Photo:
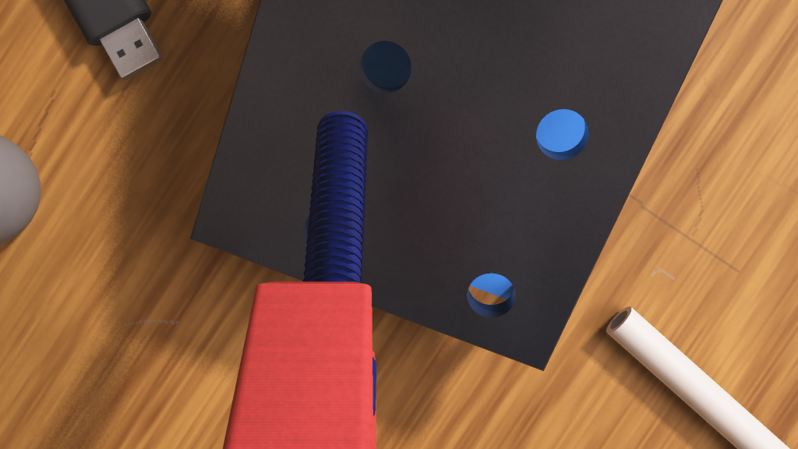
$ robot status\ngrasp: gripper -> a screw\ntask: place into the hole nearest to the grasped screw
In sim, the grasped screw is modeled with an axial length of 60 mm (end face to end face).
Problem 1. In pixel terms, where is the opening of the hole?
(385, 67)
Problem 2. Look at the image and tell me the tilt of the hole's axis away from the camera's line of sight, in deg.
11 degrees
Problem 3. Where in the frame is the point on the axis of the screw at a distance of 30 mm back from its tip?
(334, 252)
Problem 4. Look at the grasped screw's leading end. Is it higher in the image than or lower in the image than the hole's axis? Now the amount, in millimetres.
Lower, 8.6 mm
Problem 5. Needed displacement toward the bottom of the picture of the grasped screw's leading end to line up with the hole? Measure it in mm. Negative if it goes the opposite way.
-8.6
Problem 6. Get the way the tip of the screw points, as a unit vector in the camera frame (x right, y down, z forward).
[0.00, -0.79, 0.62]
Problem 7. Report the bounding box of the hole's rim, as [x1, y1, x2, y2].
[359, 40, 411, 93]
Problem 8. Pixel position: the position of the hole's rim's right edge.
(411, 67)
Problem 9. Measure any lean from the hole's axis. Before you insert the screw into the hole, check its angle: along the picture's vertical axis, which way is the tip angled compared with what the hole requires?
Up
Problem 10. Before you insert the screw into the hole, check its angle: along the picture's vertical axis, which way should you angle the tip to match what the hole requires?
Down
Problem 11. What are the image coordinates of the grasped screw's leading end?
(342, 127)
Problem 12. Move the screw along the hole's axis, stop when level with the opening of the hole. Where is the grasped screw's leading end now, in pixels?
(359, 106)
